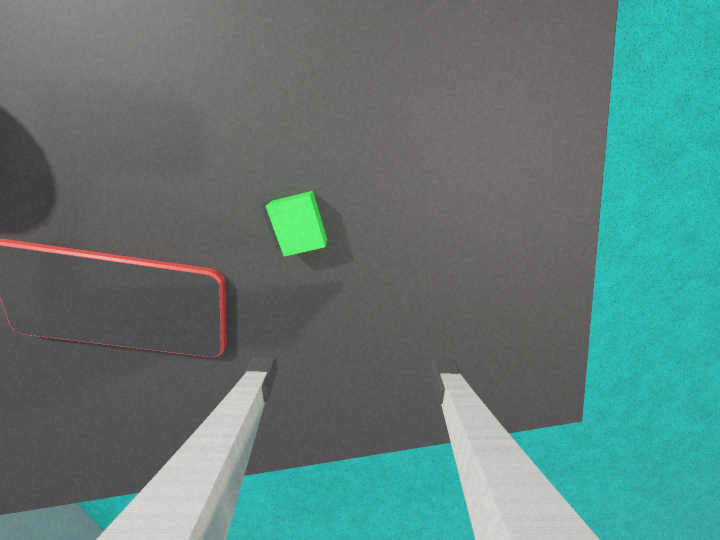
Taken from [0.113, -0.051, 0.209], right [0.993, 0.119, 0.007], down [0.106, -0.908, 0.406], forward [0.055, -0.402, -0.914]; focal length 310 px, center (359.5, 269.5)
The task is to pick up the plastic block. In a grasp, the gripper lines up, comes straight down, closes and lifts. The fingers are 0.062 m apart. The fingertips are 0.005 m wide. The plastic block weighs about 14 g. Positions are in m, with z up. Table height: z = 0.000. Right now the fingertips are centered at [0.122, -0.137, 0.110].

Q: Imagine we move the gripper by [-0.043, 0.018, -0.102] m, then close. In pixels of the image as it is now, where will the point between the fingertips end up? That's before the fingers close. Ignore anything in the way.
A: [296, 235]

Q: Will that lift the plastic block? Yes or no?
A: Yes

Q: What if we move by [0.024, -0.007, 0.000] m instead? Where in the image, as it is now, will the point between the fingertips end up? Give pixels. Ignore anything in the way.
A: [410, 384]

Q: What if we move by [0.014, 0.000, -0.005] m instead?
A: [386, 359]

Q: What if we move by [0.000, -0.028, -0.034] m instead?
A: [348, 363]

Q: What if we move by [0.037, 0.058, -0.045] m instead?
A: [447, 210]
